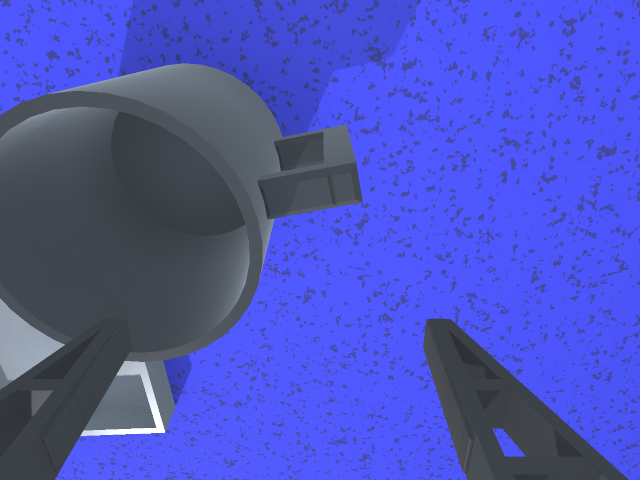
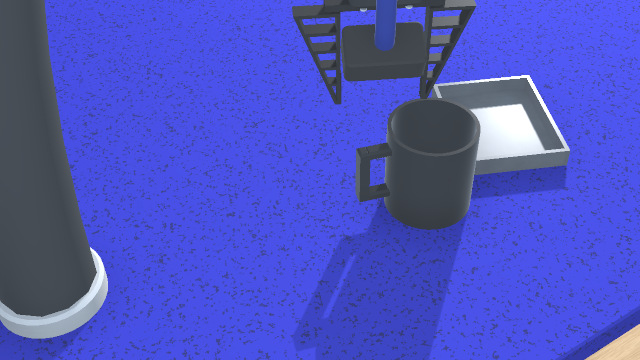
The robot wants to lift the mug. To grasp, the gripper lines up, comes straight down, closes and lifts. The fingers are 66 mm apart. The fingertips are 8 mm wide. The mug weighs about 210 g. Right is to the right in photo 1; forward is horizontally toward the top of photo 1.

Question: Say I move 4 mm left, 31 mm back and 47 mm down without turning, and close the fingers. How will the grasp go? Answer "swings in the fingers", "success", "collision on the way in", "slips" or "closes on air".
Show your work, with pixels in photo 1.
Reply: Open fingertips: (187, 321) and (376, 321)
Their height above the table: 64 mm
Way in: a finger hits the mug at (165, 358).
Answer: collision on the way in
